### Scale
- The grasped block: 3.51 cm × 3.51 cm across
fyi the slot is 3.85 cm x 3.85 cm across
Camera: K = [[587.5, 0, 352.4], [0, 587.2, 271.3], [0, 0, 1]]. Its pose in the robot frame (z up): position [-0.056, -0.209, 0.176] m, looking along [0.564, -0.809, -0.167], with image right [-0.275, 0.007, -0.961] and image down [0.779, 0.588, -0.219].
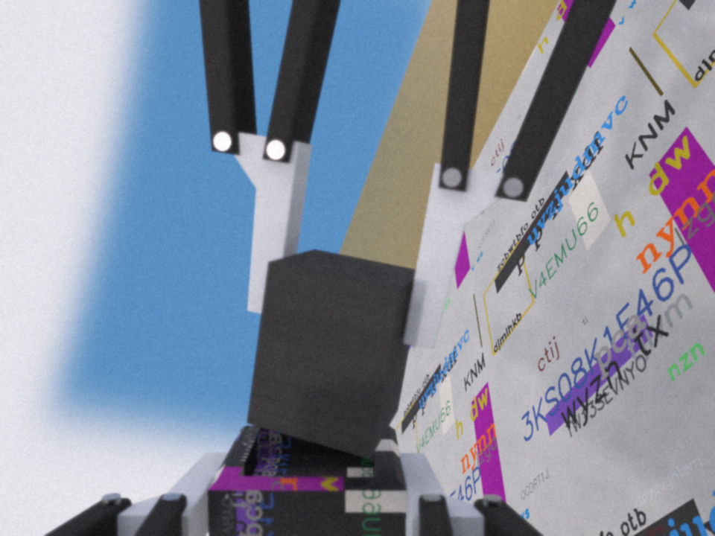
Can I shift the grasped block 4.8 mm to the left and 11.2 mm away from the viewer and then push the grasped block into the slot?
No. Tilt the grasped block's back end 9 degrees to the left and 5 degrees away from the viewer, pivoting on its leading end. Roll it 15 degrees anticlockwise, as seen from its back end. Then make that move, and slide it straight in.
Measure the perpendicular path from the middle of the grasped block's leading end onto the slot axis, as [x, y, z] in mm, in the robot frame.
[6.8, -9.4, 3.6]
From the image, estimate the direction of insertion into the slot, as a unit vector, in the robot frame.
[0.83, 0.51, -0.23]
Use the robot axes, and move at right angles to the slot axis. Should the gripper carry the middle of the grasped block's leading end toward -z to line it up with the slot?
no
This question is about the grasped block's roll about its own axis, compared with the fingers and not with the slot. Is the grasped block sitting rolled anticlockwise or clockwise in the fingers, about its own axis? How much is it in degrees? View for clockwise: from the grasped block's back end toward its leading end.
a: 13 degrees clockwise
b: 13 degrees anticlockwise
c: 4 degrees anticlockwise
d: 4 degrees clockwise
d
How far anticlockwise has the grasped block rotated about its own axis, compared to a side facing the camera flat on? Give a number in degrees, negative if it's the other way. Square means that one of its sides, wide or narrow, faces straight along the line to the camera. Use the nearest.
-15
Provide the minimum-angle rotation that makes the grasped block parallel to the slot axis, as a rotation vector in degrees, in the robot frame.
[-3, 8, 6]
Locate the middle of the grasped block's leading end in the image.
[327, 416]
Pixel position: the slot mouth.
[312, 449]
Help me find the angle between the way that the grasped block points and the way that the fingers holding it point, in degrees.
0
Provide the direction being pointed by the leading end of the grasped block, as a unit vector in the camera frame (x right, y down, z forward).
[-0.16, 0.97, 0.17]
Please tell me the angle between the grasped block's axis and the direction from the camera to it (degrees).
66
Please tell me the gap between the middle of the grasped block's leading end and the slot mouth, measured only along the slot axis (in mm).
14.3
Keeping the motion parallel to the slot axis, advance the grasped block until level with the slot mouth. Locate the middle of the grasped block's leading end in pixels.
[327, 464]
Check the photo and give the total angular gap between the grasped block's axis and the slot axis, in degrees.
10
